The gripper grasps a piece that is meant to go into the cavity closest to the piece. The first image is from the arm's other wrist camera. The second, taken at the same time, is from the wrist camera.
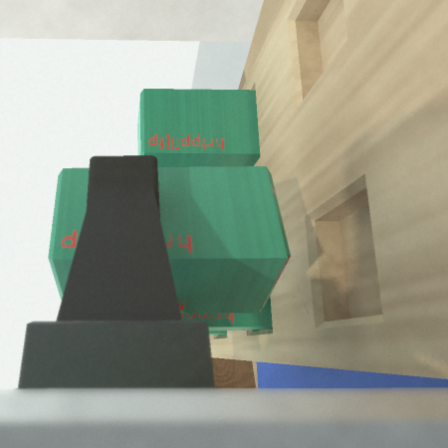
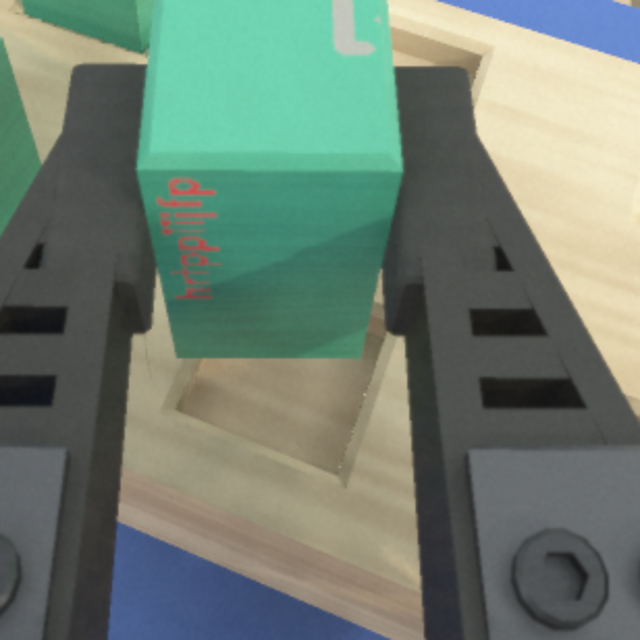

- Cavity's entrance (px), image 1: (337, 260)
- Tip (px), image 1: (267, 242)
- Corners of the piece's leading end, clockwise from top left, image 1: (271, 173), (290, 256), (264, 306), (250, 231)
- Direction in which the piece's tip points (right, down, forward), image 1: [1.00, -0.01, -0.01]
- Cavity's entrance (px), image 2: (286, 360)
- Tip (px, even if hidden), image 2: (269, 279)
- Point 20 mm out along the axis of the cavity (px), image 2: (297, 291)
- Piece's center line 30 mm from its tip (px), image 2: (270, 130)
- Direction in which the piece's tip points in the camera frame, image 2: [-0.01, 0.56, 0.83]
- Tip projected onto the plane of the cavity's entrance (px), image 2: (265, 316)
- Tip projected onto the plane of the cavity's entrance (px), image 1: (323, 242)

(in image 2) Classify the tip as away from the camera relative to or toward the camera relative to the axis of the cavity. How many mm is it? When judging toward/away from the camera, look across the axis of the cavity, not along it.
Away, 5.4 mm

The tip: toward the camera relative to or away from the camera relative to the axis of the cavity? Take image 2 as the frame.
Away

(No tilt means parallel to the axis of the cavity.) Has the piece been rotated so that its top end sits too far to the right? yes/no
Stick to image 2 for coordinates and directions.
no

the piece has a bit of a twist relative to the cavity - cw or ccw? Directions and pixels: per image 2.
ccw

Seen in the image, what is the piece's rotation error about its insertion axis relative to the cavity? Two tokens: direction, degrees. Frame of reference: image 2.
anticlockwise 21.2

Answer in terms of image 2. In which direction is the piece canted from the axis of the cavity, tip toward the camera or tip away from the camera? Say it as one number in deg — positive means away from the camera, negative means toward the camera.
-0.5

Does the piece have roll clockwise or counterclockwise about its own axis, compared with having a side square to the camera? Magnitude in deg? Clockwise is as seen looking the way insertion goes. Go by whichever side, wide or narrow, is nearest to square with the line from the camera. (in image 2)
0.0 deg

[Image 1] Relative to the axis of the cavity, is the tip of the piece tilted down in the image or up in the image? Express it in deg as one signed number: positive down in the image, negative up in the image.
-0.6
